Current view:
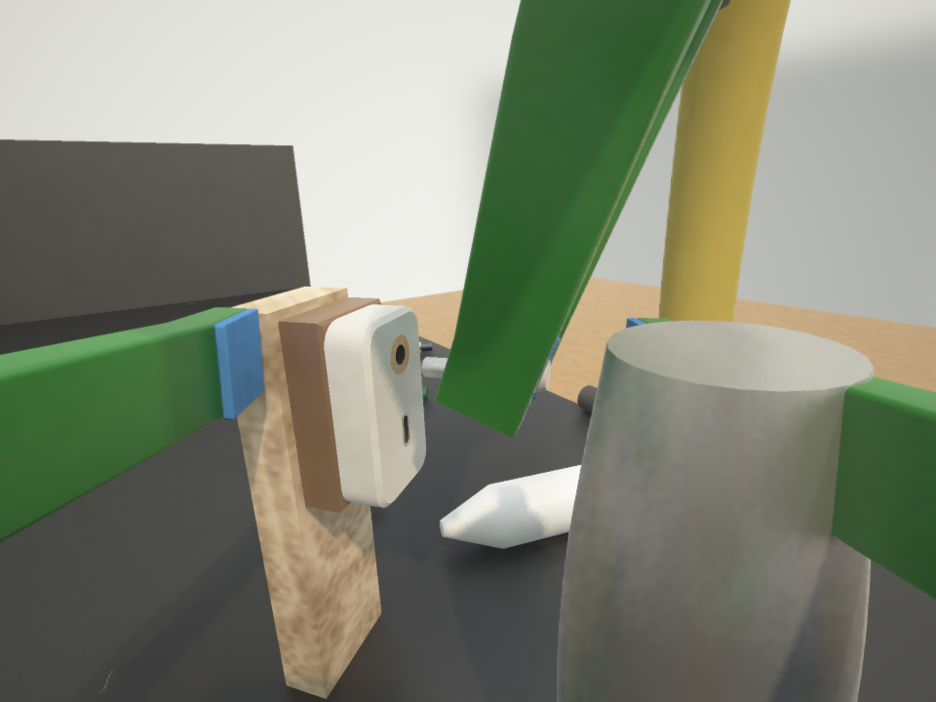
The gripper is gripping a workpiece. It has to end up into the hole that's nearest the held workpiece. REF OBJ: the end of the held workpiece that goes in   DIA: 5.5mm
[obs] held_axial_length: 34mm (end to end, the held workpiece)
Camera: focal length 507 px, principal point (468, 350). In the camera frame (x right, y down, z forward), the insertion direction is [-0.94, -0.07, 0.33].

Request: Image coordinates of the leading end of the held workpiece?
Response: (423, 366)
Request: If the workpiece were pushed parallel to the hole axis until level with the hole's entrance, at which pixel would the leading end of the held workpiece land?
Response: (402, 364)
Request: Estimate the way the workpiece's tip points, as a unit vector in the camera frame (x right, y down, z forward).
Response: [-0.95, -0.05, 0.32]
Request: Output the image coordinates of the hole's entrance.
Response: (400, 354)
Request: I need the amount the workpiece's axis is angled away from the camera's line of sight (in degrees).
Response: 66.4
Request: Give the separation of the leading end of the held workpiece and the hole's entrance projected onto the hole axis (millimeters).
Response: 6.5
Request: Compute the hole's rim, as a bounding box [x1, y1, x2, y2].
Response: [395, 344, 404, 365]
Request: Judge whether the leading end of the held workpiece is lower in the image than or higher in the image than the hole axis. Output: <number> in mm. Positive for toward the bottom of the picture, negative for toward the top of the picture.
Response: 2.8
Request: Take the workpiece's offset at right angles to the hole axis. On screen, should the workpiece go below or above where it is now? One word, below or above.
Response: above
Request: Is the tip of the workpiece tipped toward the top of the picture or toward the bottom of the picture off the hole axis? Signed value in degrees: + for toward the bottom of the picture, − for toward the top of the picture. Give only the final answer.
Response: 0.9
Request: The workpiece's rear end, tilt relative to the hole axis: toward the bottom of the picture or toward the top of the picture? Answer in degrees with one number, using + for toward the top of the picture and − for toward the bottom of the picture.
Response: 0.9
